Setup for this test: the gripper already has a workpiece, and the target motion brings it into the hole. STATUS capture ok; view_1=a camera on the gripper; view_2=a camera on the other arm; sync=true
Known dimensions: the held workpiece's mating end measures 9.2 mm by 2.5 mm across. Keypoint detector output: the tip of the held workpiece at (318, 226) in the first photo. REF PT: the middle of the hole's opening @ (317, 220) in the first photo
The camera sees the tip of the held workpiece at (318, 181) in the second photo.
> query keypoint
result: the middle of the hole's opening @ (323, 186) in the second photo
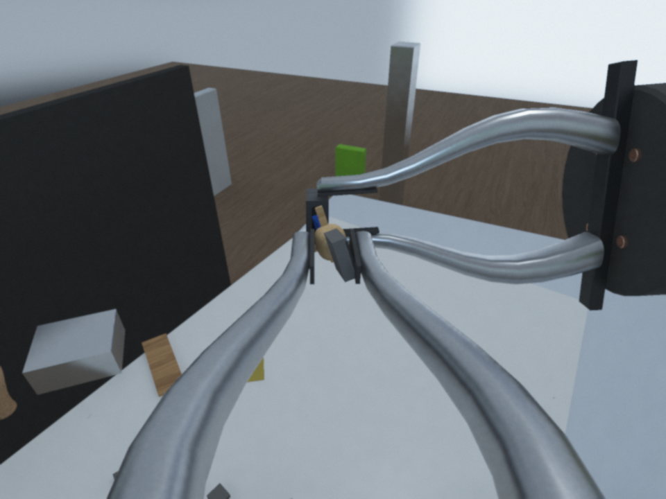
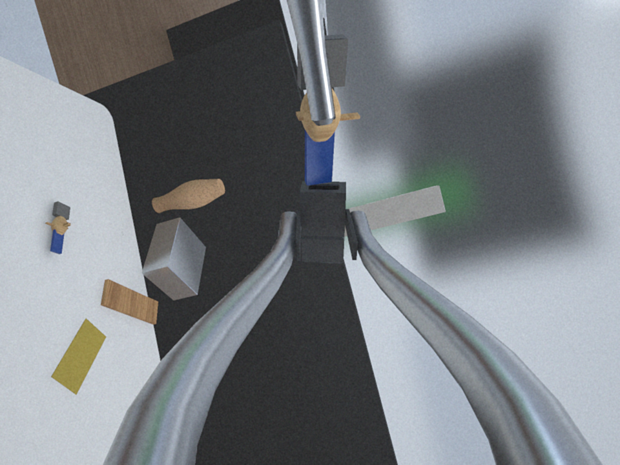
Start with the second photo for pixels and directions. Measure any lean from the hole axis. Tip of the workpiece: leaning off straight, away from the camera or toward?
Away

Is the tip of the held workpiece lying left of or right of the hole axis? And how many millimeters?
1.8 mm left

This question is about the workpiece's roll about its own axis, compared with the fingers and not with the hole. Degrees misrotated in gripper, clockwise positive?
-18°

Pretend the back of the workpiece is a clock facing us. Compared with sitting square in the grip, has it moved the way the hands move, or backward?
It has moved backward, 18°.

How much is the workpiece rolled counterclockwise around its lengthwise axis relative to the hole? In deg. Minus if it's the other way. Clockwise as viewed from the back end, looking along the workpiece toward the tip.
18

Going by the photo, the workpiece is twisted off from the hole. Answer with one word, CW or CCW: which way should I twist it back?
CW

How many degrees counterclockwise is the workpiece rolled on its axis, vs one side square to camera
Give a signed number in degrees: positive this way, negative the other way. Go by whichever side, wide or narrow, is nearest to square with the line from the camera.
16
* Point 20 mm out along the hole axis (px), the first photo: (317, 234)
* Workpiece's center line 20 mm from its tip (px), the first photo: (328, 238)
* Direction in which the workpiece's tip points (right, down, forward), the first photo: [-0.21, -0.27, 0.94]
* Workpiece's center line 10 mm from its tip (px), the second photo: (319, 156)
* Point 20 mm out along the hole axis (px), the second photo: (323, 130)
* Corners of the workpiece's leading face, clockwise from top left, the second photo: (305, 181), (329, 178), (331, 182), (306, 185)
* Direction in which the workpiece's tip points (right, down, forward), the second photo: [-0.01, 0.74, 0.67]
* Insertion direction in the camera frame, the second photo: [0.02, 0.85, 0.53]
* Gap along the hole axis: 2.0 mm
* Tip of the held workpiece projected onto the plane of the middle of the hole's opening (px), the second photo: (318, 187)
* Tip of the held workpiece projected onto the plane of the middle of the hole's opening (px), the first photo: (318, 224)

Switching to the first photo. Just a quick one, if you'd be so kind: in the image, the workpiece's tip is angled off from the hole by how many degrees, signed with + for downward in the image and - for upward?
+2°

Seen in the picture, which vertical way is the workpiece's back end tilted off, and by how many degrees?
Up, 2°
